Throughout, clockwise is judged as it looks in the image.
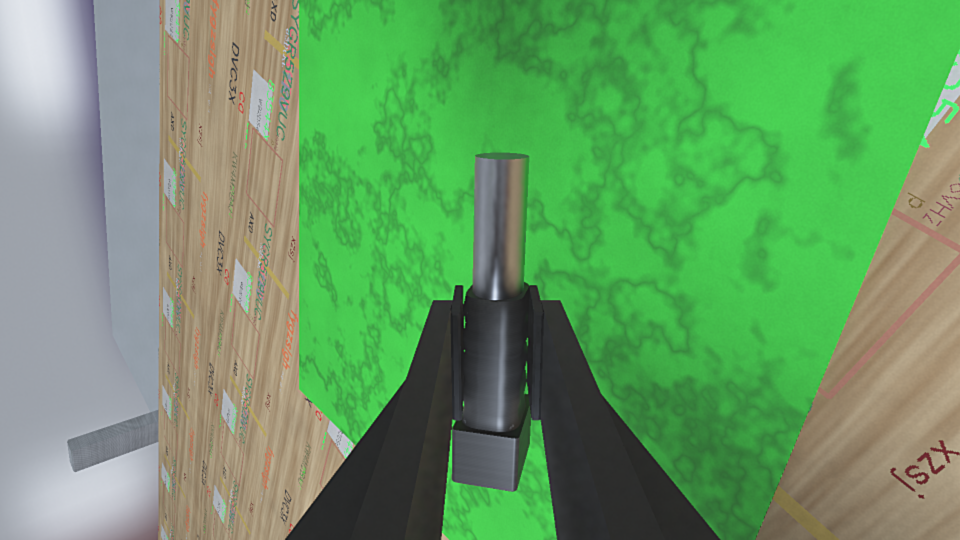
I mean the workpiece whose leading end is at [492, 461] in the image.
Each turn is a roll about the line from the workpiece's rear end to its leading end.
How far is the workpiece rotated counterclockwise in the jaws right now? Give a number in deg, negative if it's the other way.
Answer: -13

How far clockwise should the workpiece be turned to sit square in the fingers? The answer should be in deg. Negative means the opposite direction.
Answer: -13
